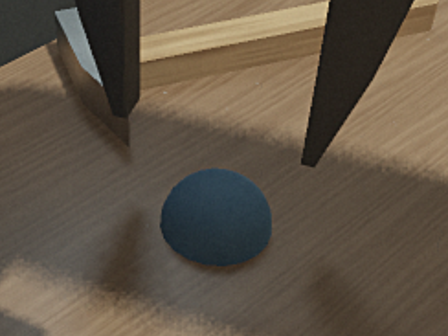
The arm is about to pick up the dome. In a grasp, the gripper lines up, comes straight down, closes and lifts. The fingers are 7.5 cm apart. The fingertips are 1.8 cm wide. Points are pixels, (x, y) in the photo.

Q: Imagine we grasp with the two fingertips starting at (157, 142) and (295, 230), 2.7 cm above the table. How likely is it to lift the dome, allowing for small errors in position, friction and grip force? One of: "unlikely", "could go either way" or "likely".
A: unlikely
